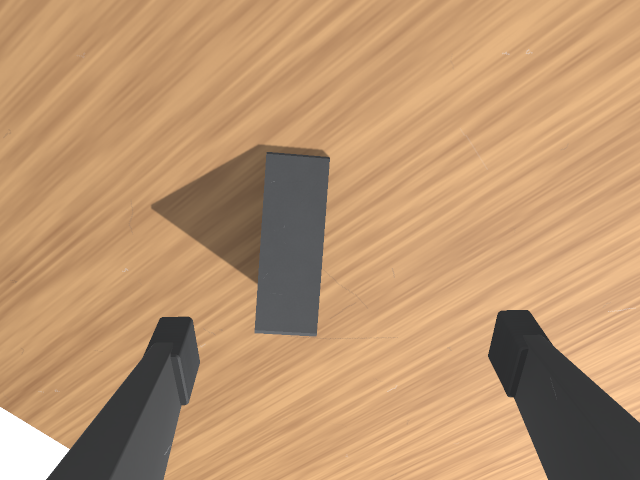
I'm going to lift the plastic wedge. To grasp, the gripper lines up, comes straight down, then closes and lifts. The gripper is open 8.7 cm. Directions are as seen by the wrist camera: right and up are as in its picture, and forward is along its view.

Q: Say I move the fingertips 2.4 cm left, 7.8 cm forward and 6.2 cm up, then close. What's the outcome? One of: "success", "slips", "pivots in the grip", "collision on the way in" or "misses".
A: misses
